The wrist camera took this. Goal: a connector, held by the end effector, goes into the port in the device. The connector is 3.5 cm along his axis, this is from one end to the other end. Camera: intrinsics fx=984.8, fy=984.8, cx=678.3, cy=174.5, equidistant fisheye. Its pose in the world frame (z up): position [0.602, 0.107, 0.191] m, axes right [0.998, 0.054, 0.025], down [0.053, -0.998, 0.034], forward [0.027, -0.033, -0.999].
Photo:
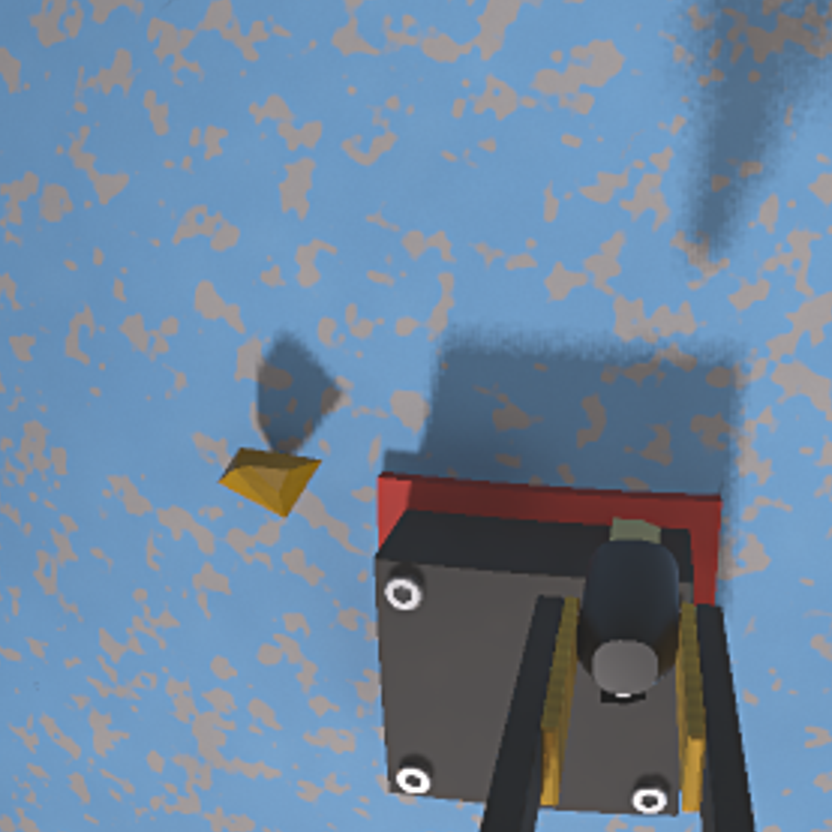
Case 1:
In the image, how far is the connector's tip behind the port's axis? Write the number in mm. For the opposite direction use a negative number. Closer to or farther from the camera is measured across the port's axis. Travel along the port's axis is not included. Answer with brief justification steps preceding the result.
Leading end at (635, 541), port at (623, 684)
Gap along the axis ≈ 7.7 mm
Pushed straight in, it lands at (636, 523)
Its miss has a component of 161.2 px toward the viewer
Scale that way ≈ 5.16 px/mm
Offset = 161.2 / 5.16 = 31.2 mm
=> -31.2
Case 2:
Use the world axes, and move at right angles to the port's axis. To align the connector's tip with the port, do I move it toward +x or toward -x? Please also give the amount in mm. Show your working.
Move to the right ≈ -0.8 mm, along [1.00, 0.00, 0.00]
Move away from the viewer ≈ 31.2 mm, along [0.00, -1.00, 0.00]
x: -0.8 × 1.0 + 31.2 × 0.0 = -0.8 mm
=> 0.8 mm -x
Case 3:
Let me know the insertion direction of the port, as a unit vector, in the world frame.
[0.00, 0.00, -1.00]
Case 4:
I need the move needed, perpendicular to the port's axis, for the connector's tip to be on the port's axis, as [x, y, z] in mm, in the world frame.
[-0.9, -31.2, 0.0]
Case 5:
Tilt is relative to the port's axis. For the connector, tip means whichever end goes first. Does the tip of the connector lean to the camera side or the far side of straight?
It leans to the camera side, by 4°.
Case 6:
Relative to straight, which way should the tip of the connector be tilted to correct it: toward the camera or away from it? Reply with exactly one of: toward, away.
away
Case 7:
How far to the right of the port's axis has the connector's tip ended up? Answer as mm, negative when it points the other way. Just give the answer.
+0.8
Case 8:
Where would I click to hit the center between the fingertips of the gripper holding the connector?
(628, 633)
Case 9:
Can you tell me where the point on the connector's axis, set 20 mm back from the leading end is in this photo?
(630, 606)
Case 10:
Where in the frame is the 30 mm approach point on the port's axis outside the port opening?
(618, 785)
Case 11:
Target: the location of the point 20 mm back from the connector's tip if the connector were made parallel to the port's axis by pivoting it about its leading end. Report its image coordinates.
(633, 598)
